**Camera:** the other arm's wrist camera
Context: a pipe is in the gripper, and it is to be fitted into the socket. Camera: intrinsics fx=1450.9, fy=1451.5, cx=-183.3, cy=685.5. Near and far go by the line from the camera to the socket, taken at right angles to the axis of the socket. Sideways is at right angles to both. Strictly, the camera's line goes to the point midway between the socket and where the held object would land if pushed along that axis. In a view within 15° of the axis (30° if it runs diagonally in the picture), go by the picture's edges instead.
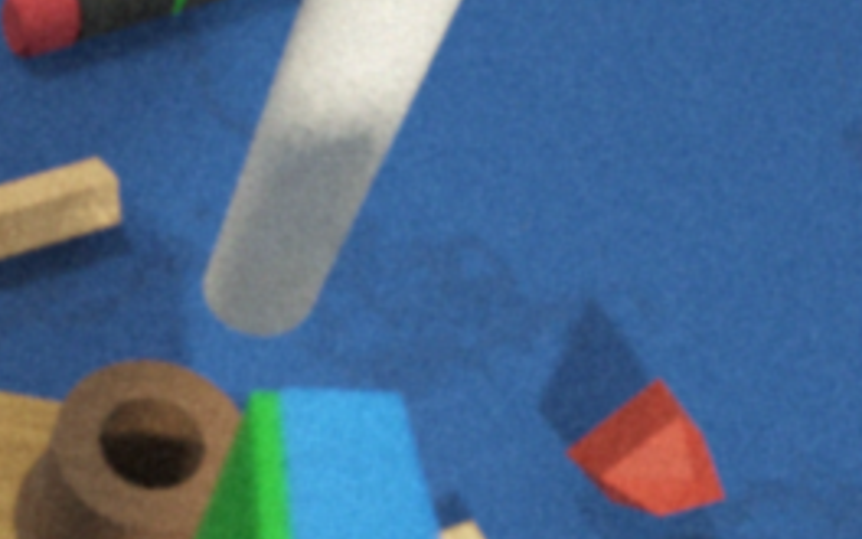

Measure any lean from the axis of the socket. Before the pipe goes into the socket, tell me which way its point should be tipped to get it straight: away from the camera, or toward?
Toward

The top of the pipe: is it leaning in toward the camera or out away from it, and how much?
In toward the camera, 2 degrees

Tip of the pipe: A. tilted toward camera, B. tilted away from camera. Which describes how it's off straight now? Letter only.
B

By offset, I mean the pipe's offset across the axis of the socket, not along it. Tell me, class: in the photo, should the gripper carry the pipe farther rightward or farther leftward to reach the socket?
It should carry it farther leftward.

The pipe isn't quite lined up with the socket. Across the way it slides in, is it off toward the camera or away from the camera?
away

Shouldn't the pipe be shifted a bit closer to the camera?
Yes

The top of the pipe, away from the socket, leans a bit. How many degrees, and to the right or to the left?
2° to the left

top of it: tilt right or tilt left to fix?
right
